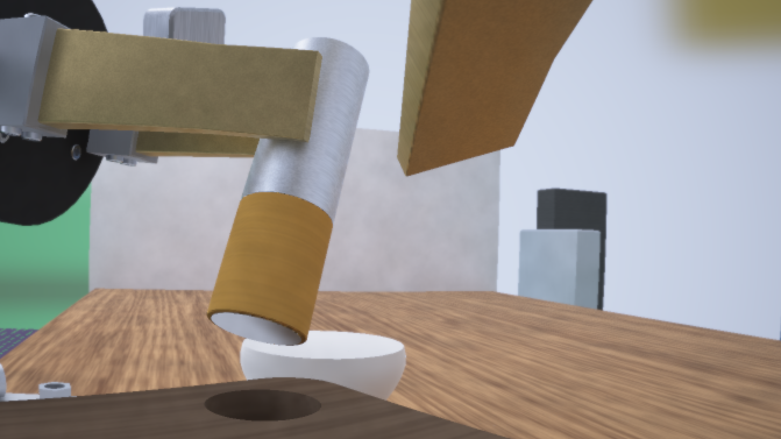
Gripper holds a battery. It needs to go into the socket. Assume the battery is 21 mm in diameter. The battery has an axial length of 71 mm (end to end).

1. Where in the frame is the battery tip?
(256, 330)

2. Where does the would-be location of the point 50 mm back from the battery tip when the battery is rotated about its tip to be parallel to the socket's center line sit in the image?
(264, 83)

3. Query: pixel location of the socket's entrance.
(262, 403)

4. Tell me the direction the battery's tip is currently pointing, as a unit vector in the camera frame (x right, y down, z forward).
[-0.19, 0.90, -0.40]

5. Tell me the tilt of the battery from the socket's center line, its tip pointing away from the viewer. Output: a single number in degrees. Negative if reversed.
-23.3

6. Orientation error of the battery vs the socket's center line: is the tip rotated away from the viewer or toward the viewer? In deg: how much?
Toward, 23.3 degrees

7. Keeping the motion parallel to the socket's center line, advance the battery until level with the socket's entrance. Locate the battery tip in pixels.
(255, 396)

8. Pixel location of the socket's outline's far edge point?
(262, 389)

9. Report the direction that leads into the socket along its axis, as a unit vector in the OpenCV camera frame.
[-0.03, 1.00, 0.02]

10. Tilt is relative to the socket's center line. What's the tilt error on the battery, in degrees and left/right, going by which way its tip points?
13.0° left

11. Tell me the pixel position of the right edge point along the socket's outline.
(321, 404)

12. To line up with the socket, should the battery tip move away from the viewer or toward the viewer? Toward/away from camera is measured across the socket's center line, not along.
Toward

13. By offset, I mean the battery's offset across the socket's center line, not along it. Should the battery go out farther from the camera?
No
